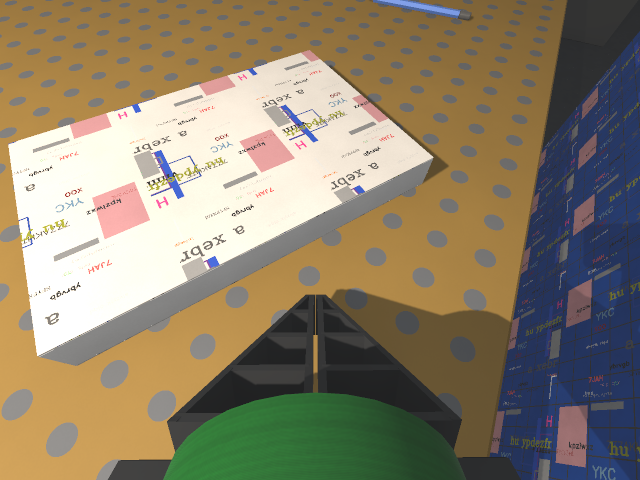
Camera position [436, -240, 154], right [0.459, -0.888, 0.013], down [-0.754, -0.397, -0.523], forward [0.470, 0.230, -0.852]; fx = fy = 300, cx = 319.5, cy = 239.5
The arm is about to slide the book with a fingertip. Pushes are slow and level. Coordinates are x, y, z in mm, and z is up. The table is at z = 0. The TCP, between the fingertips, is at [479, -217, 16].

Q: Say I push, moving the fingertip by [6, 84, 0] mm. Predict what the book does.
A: It slides, and turns clockwise by about 15° (seen from above).
